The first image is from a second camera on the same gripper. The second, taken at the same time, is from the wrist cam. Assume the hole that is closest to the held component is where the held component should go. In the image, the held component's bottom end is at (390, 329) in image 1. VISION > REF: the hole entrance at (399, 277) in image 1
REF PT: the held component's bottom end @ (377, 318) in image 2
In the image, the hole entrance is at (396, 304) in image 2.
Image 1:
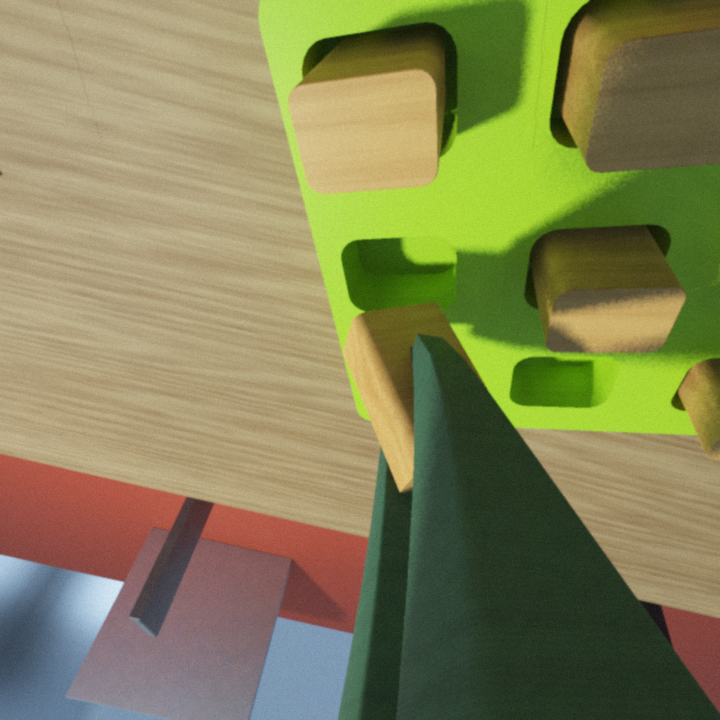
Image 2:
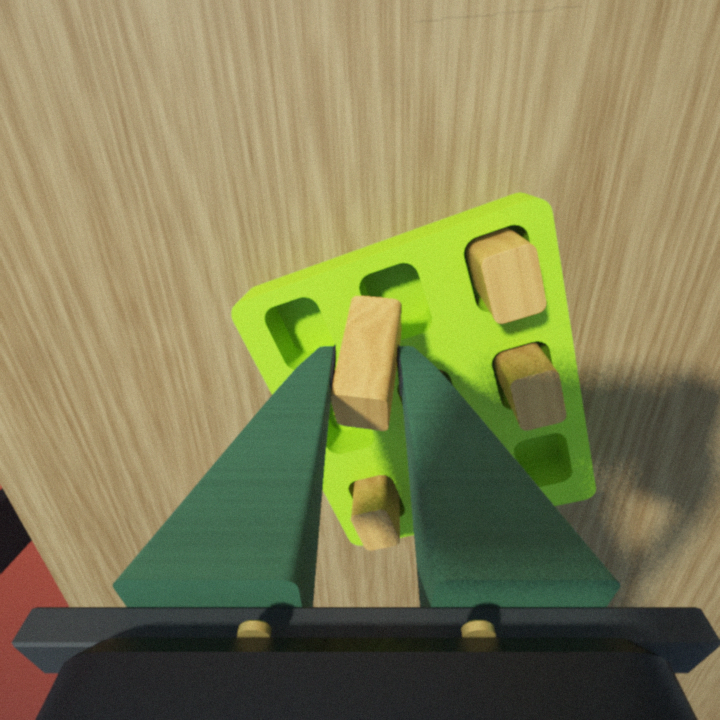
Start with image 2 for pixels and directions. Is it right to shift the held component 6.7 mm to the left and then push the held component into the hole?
Not yet. That move goes the wrong way. Swing the held component's back end 5.9° to the right and 31.7° toward the viewer, pivoting on its tip. Roll it 20.1° anticlockwise, as seen from its back end. Move the held component 6.7 mm to the right. Then push it straight in.
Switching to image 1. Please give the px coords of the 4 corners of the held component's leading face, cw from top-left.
(353, 313), (441, 300), (419, 342), (341, 357)
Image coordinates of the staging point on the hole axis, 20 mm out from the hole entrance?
(389, 327)
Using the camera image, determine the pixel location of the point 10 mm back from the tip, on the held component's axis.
(405, 361)
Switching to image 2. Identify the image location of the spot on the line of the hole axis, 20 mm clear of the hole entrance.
(396, 324)
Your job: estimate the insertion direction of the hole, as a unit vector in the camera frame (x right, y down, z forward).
[0.05, -0.46, 0.89]
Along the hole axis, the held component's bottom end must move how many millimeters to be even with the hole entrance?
13.0 mm
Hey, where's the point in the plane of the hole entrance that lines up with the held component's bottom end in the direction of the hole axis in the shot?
(378, 306)
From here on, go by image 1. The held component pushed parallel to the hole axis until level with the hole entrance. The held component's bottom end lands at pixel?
(395, 298)
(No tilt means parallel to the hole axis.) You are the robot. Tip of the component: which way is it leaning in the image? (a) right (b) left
b
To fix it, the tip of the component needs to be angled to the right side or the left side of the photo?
It needs to be angled to the right side.
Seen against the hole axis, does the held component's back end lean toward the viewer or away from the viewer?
away
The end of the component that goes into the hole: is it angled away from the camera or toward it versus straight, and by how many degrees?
Toward the camera, 10.9°
